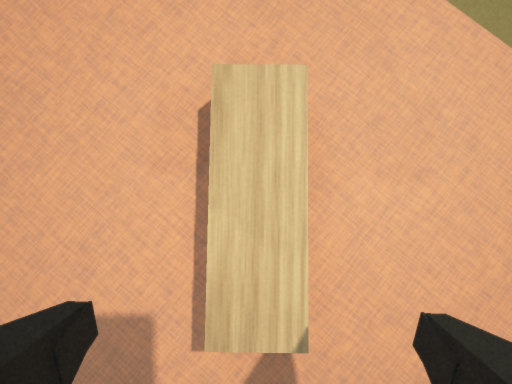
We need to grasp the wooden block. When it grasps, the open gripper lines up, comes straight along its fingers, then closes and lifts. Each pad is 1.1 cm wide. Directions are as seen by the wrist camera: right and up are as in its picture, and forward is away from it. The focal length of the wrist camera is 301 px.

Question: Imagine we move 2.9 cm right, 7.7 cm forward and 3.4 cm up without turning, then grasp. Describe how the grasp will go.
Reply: A finger hits the wooden block on the way in.

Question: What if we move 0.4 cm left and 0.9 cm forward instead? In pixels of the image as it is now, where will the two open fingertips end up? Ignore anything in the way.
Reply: (97, 305) and (385, 314)
